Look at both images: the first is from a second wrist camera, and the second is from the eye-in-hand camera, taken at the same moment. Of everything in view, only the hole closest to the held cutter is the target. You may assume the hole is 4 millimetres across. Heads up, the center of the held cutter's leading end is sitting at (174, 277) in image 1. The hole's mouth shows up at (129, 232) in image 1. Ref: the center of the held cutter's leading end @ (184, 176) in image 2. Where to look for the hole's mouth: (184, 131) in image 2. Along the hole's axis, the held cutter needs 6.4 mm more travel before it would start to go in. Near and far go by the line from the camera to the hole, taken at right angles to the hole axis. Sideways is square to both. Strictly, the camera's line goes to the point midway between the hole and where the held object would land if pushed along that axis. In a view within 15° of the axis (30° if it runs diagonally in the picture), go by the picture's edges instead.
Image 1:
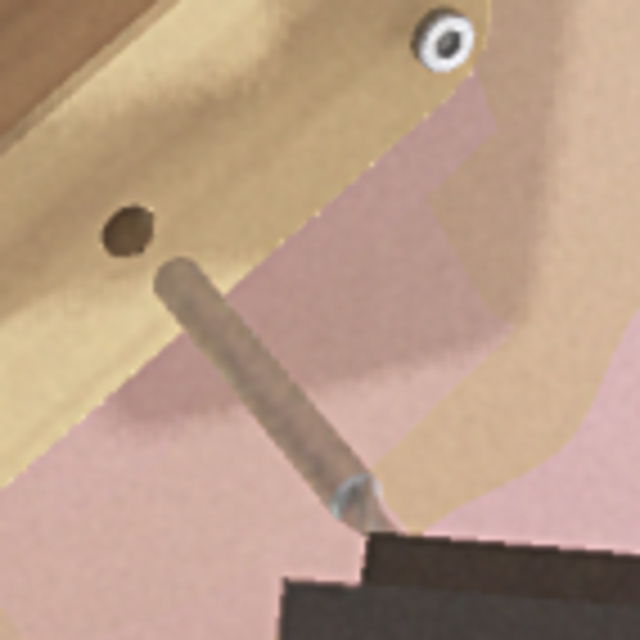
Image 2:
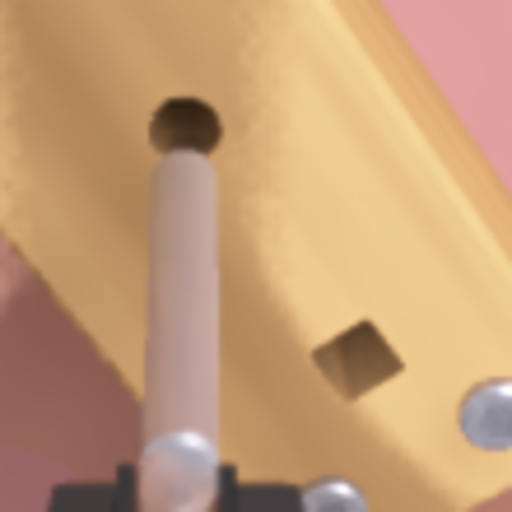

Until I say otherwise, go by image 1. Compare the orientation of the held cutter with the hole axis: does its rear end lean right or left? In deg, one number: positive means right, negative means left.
-3
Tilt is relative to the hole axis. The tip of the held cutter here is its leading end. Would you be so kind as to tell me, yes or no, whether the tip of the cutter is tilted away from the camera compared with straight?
Yes
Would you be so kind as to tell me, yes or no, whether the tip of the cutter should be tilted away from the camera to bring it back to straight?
No
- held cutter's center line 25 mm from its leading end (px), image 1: (343, 483)
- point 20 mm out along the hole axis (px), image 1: (270, 382)
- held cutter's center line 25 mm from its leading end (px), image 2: (180, 443)
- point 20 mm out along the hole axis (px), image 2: (183, 298)
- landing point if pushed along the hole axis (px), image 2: (184, 128)
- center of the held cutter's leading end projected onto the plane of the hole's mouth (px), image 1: (131, 231)
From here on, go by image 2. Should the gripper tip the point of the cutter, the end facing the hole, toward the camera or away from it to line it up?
Away from it
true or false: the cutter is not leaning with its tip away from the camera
true
